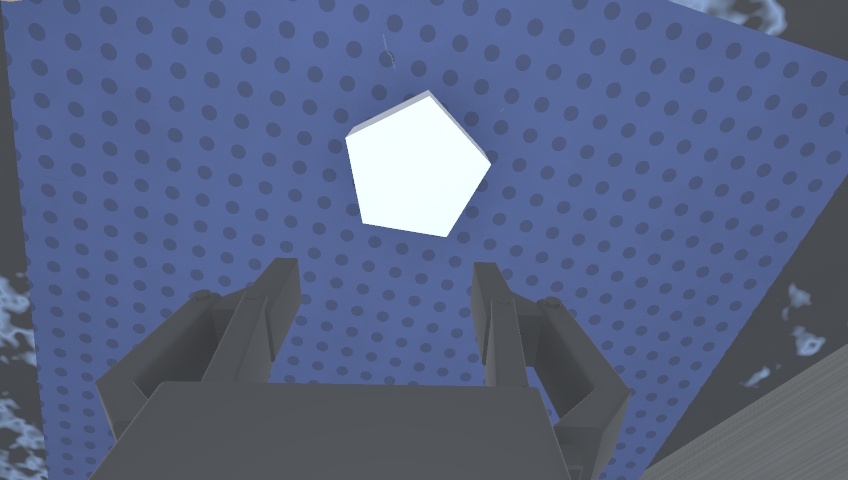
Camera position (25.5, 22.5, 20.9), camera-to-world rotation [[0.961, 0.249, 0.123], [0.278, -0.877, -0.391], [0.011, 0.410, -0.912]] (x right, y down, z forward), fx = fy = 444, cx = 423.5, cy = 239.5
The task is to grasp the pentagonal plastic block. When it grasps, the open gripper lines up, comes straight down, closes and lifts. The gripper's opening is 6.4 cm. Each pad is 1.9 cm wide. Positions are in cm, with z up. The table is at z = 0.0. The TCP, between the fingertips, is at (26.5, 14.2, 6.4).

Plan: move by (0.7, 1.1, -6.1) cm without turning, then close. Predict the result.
It's held firmly, and lifts cleanly.
